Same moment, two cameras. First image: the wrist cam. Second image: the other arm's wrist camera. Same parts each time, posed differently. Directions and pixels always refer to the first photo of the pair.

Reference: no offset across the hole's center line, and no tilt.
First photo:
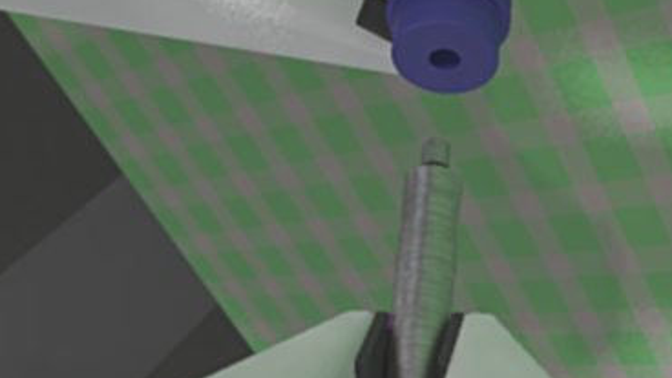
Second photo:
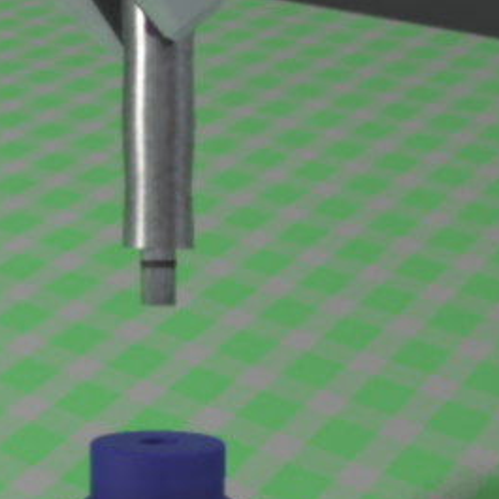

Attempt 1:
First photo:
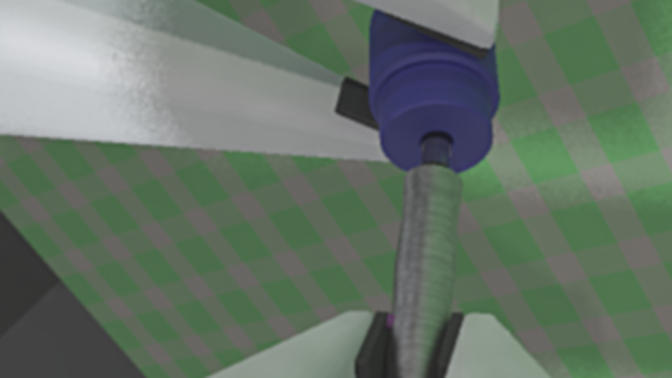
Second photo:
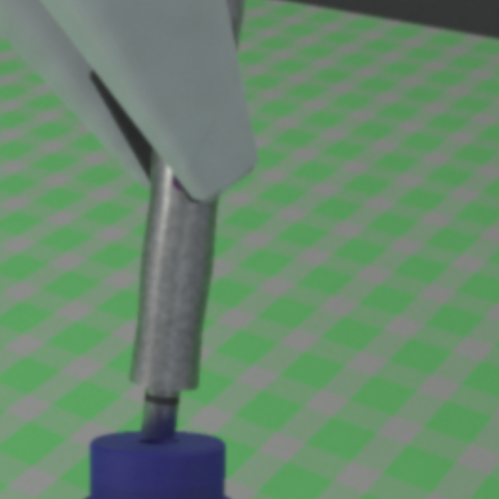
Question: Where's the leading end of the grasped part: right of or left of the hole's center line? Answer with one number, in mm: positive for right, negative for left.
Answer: 0.0

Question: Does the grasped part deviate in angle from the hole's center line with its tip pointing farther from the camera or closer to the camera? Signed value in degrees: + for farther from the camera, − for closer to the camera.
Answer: -4

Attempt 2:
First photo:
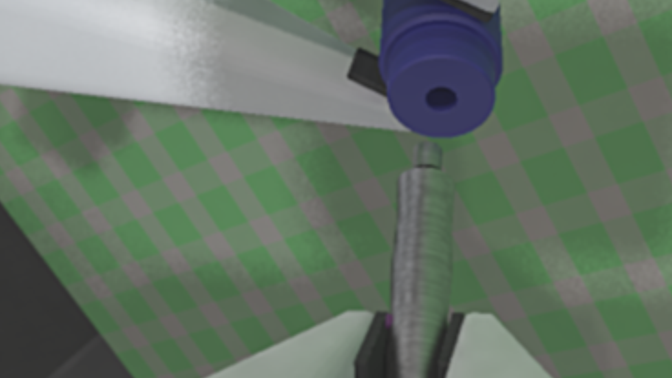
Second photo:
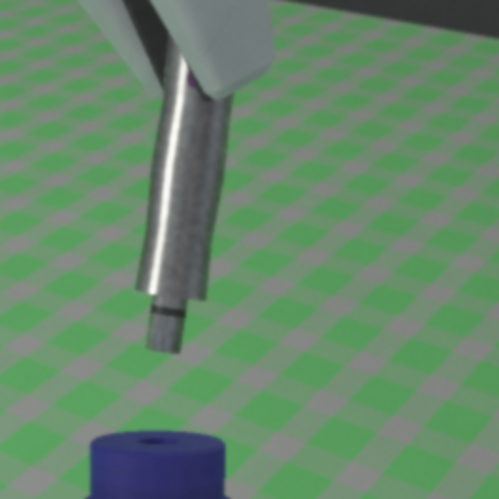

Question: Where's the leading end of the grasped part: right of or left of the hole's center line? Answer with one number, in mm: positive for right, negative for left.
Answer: -1.9

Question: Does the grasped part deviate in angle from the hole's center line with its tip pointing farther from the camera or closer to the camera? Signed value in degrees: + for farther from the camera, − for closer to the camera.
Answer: -8

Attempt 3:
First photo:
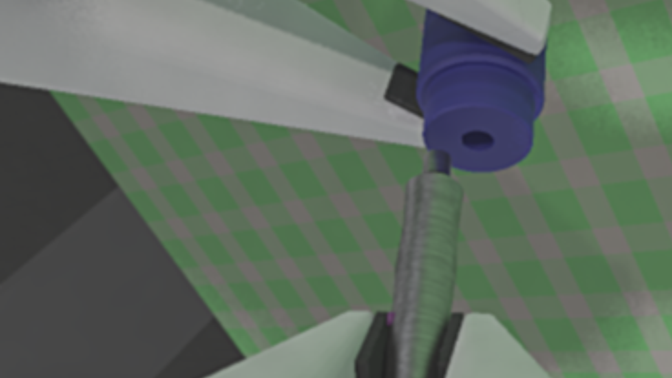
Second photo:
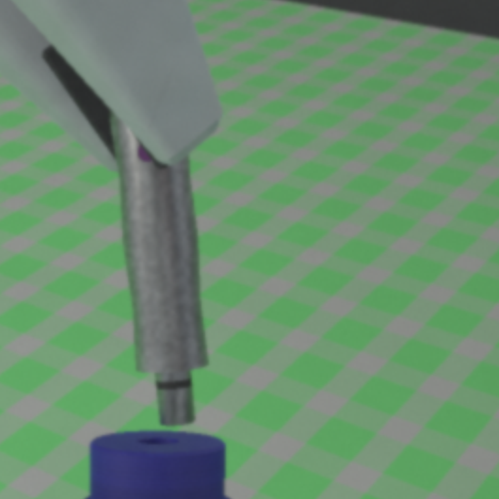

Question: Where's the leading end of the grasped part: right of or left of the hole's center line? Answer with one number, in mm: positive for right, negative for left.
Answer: -5.6

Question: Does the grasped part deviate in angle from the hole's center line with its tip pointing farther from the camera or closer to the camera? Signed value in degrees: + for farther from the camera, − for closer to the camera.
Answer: 6

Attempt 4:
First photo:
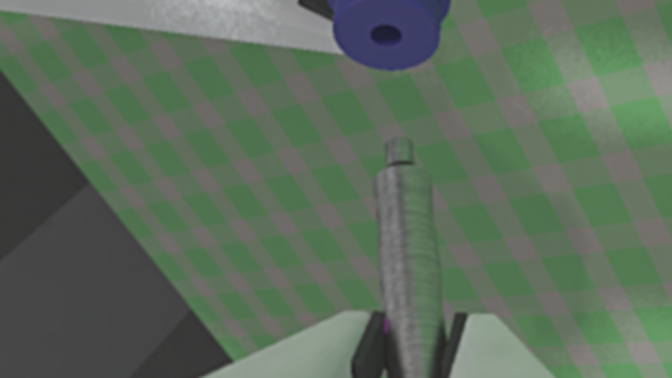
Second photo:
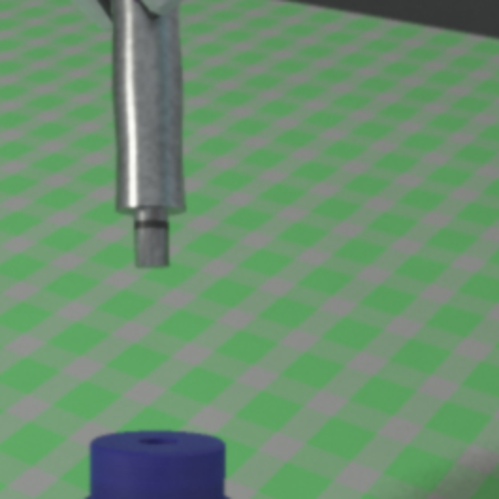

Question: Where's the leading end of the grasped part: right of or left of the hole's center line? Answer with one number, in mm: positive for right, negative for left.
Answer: 2.9
